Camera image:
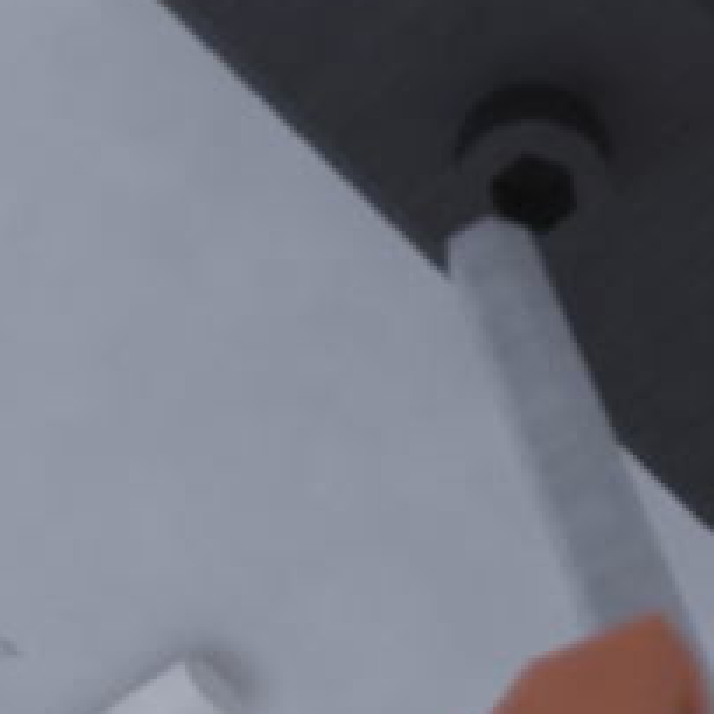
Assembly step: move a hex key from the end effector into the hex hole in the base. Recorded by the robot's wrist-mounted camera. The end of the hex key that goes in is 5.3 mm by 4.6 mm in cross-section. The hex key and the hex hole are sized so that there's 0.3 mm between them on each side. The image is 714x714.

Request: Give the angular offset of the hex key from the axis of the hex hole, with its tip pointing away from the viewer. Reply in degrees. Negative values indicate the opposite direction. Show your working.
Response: Tip at [486, 247]
20 mm back along its center line: [584, 494]
If it were straight, that would be at [482, 421]
The difference has a component of 88.1 px away from the viewer
At about 16.59 px/mm, that's 88.1 / 16.59 = 5.3 mm
Its back end leans asin(5.3 / 20) = 15° that way, so its tip points toward the viewer
So: -15

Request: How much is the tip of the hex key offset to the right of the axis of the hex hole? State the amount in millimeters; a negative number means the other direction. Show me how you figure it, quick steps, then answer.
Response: Tip at [486, 247], hex hole at [534, 194]
Gap along the axis ≈ 11.1 mm
Pushed straight in, it lands at [488, 169]
Its miss has a component of 46.0 px to the left
Scale that way ≈ 15.99 px/mm
Offset = 46.0 / 15.99 = 2.9 mm
So: -2.9

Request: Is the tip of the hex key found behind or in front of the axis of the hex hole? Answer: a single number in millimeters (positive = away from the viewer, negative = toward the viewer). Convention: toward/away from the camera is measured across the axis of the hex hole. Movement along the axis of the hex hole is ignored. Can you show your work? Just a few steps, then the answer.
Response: Tip at [486, 247], hex hole at [534, 194]
Gap along the axis ≈ 11.1 mm
Pushed straight in, it lands at [488, 169]
Its miss has a component of 24.4 px toward the viewer
Scale that way ≈ 14.56 px/mm
Offset = 24.4 / 14.56 = 1.7 mm
So: -1.7

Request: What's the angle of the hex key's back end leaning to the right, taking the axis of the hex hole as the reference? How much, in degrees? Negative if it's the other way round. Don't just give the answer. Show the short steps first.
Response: Tip at [486, 247]
20 mm back along its center line: [584, 494]
If it were straight, that would be at [482, 421]
The difference has a component of 102.9 px to the right
At about 19.44 px/mm, that's 102.9 / 19.44 = 5.3 mm
Its back end leans asin(5.3 / 20) = 15° that way, so its tip points to the left
So: 15

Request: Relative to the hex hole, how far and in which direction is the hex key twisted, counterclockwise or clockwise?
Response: It's twisted 14° clockwise.

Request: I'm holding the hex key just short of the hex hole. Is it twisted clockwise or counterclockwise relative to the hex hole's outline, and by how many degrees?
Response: Clockwise, 14 degrees.

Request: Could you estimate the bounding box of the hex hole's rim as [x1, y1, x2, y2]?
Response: [490, 153, 577, 234]

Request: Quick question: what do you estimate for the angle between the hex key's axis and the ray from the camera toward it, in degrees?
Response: 44
